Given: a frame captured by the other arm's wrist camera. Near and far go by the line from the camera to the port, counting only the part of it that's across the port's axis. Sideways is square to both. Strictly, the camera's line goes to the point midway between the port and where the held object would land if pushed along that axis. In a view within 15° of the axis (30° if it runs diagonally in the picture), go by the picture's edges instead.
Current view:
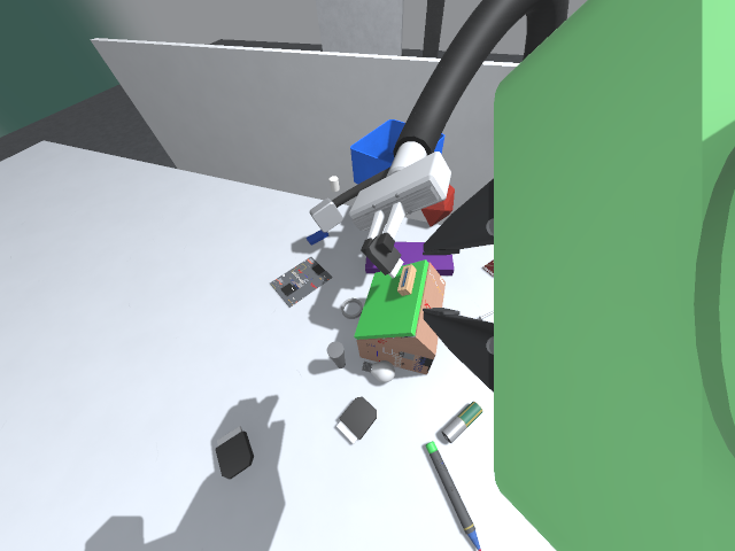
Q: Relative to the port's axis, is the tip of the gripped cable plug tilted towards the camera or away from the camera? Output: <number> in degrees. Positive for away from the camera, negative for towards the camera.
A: -18.3
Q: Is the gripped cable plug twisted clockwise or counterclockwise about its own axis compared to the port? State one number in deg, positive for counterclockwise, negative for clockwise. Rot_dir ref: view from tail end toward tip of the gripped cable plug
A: -1.9
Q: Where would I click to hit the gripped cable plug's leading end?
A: (398, 270)
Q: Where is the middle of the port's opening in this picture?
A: (404, 277)
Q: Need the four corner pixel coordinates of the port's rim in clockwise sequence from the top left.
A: (405, 268), (408, 267), (404, 286), (400, 287)
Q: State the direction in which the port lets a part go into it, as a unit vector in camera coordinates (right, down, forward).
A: [0.61, 0.59, 0.53]
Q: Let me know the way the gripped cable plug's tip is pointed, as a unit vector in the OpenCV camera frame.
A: [0.69, 0.69, 0.24]
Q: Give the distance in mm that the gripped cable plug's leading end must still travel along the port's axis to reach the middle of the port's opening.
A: 11 mm
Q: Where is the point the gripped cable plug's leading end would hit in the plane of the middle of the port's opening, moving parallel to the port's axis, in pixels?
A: (404, 276)
